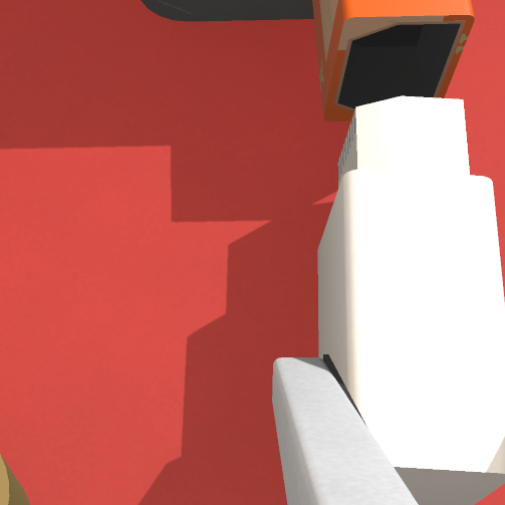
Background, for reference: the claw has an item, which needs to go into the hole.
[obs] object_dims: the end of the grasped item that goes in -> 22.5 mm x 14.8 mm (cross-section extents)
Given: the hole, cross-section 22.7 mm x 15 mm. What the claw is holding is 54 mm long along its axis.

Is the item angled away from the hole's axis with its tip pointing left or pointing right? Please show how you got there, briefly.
Tip at [394, 137]
50 mm back along its center line: [410, 459]
If it were straight, that would be at [437, 459]
The difference has a component of 26.5 px left
At about 7.82 px/mm, that's 26.5 / 7.82 = 3.4 mm
Its rear end leans asin(3.4 / 50) = 4° that way, so its tip points right
Answer: right
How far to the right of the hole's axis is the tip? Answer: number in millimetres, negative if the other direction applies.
-1.2
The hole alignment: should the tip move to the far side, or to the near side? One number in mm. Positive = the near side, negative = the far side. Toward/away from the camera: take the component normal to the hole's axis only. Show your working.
Tip at [394, 137], hole at [393, 72]
Gap along the axis ≈ 8.7 mm
Pushed straight in, it lands at [388, 91]
Its miss has a component of 17.5 px to the far side
Scale that way ≈ 3.71 px/mm
Offset = 17.5 / 3.71 = 4.7 mm
Answer: 4.7
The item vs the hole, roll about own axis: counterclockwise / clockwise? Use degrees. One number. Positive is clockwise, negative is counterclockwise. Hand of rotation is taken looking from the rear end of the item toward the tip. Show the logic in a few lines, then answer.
Across its tip, its midline runs from [346, 134] to [442, 140]
Matched to the hole, that would run from [346, 135] to [443, 139]
So it's rolled about 2° clockwise
Answer: 2
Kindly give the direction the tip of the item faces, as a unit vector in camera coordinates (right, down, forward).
[0.06, -0.89, 0.44]
